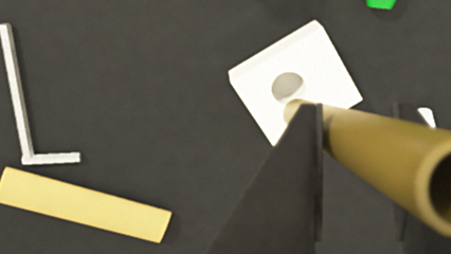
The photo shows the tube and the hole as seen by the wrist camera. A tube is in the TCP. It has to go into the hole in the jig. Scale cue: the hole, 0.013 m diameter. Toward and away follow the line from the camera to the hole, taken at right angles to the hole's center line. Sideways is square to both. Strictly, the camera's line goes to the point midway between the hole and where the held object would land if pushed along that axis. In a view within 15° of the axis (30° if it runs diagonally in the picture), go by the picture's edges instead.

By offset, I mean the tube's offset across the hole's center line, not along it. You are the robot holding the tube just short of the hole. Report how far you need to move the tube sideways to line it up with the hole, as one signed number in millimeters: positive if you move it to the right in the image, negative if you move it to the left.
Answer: +1 mm
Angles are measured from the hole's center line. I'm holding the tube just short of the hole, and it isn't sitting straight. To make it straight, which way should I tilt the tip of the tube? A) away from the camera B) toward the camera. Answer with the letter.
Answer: B
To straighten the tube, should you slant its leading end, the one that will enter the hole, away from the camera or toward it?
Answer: toward
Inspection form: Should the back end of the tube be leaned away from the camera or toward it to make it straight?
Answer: The back end should be leaned 16° away from the camera.
